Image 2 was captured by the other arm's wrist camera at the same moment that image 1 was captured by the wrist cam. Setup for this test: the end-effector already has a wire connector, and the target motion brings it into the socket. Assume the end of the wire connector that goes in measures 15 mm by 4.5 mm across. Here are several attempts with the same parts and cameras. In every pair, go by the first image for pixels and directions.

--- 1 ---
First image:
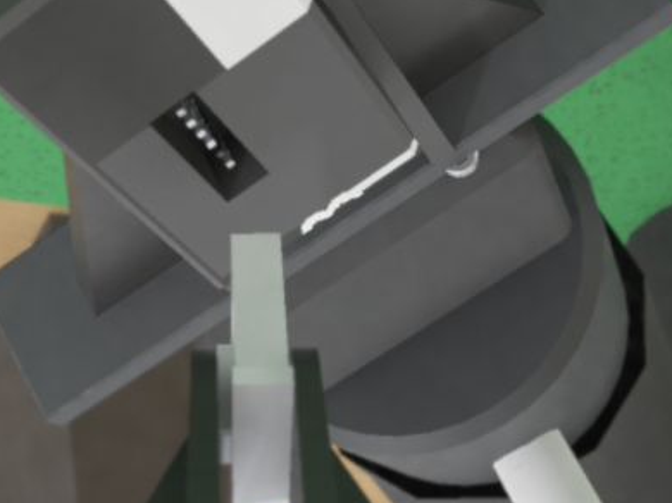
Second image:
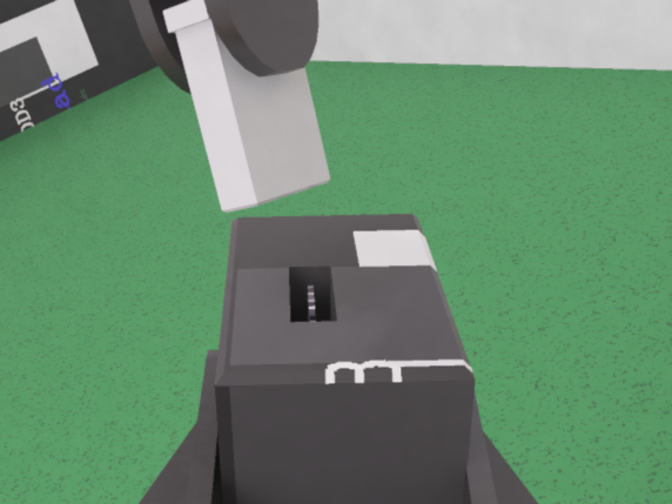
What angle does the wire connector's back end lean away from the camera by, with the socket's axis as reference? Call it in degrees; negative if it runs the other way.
-13

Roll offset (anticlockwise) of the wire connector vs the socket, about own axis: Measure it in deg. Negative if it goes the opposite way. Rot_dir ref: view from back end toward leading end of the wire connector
-31

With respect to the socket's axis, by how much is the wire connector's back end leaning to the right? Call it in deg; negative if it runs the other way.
-16

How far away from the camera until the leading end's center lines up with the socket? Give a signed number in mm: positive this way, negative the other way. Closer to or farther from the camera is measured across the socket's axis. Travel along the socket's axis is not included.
-5.7

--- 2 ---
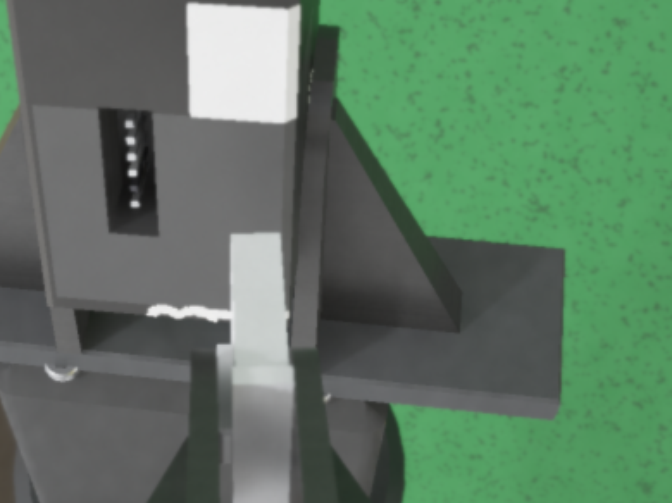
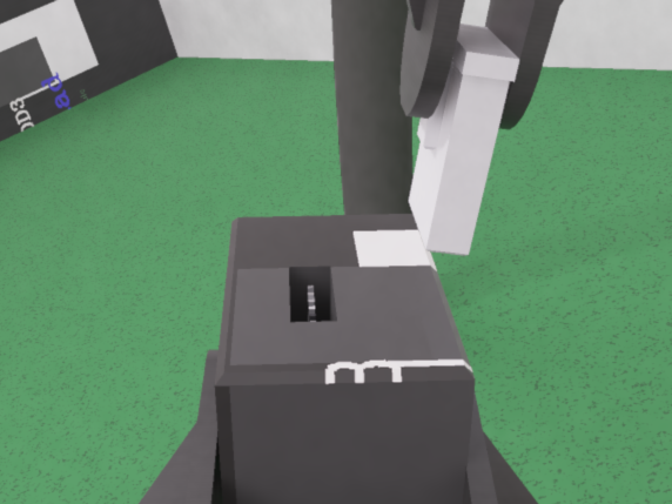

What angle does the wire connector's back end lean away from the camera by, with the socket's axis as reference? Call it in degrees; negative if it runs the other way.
-2

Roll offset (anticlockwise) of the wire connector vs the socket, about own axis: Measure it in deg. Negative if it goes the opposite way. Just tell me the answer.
0

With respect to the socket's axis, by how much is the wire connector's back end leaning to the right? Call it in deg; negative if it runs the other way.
+8

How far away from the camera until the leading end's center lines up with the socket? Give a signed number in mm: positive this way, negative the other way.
-2.5

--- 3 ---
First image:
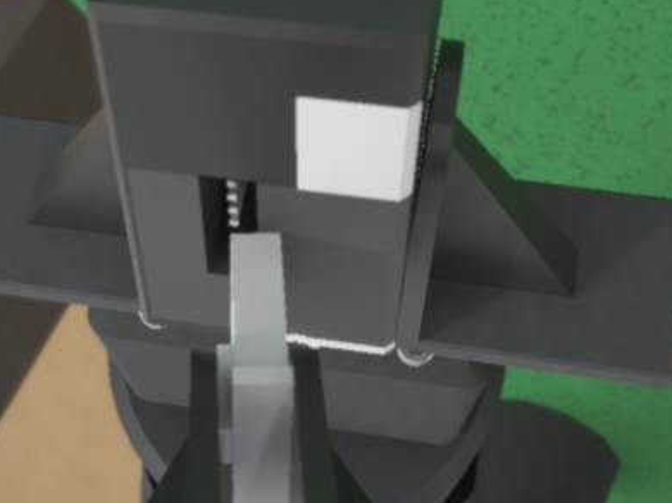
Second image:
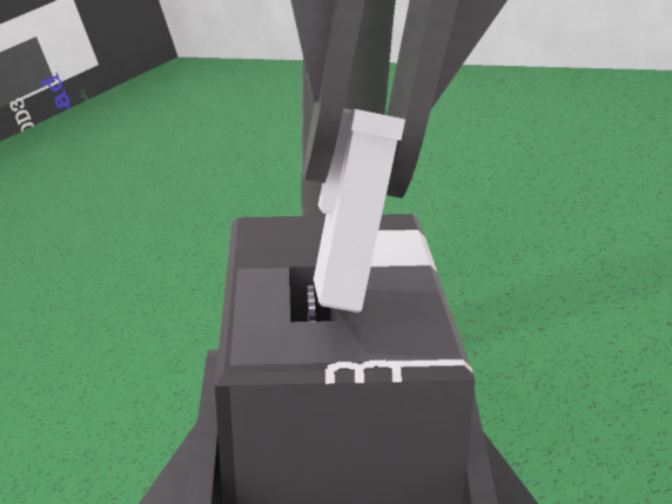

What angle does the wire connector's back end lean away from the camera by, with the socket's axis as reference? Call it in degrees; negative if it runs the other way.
-16

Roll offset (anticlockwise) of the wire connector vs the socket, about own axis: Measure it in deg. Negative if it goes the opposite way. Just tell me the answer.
-1

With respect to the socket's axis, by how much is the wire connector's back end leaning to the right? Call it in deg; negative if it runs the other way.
+10

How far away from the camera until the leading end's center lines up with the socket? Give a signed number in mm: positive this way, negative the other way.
-5.9

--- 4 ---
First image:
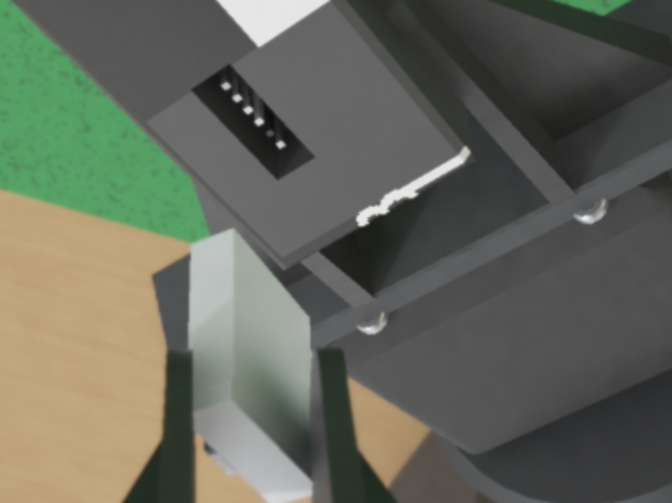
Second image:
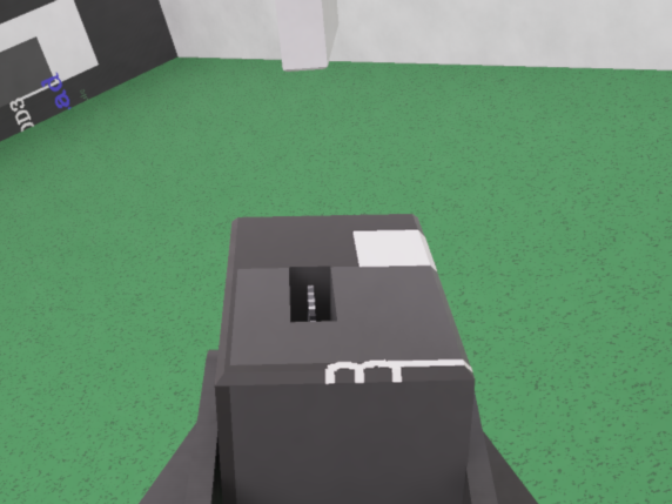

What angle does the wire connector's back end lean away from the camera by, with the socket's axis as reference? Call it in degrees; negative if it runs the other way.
+7

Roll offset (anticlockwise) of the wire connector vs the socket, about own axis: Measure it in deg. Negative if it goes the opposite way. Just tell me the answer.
-8

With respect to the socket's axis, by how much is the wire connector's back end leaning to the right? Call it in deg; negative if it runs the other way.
-2

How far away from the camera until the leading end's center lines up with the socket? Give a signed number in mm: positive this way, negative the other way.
+2.1

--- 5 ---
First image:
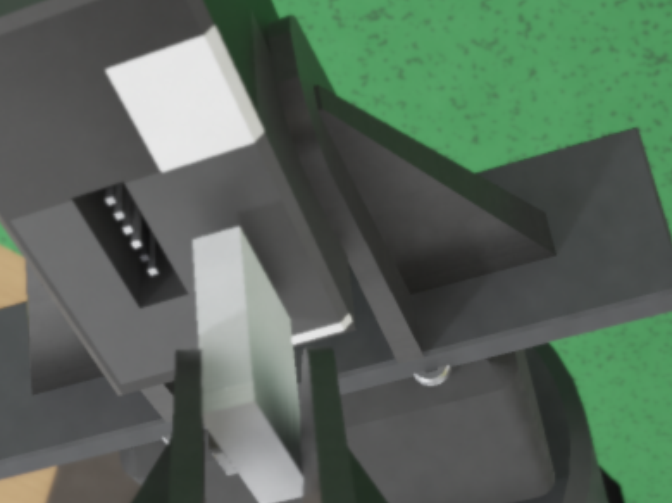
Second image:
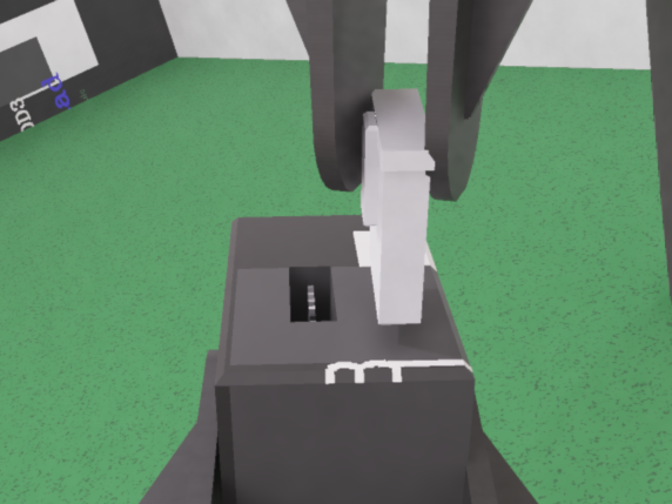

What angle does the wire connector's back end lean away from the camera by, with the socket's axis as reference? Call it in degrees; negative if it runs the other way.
+6

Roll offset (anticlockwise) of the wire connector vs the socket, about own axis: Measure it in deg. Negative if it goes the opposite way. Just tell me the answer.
-1

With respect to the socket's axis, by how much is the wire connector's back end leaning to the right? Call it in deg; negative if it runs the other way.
+2

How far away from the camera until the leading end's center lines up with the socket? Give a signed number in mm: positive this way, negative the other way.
-1.7

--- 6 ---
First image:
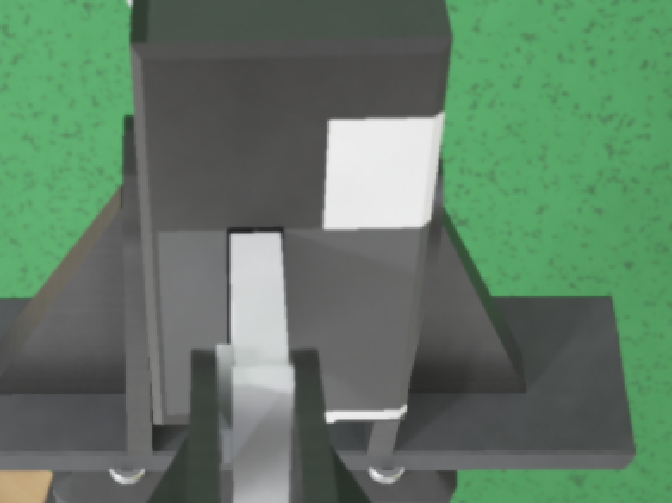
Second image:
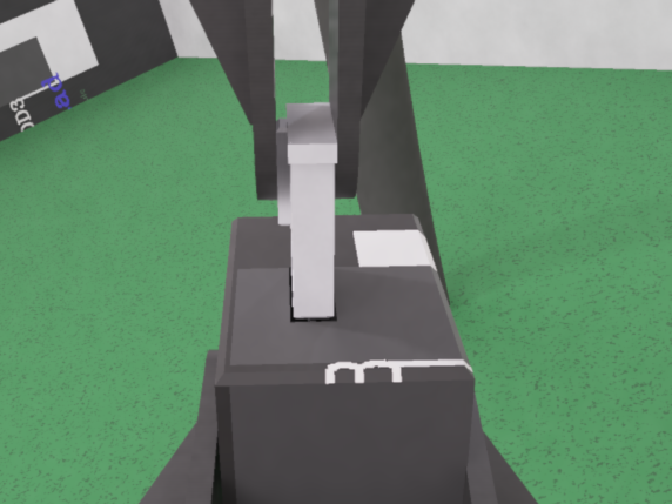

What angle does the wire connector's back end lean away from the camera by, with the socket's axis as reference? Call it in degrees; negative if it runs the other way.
0

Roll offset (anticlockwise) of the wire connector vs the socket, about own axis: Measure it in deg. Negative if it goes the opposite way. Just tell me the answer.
0

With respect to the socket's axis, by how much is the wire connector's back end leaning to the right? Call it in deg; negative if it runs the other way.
0

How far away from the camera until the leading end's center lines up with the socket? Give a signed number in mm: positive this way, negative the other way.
0.0
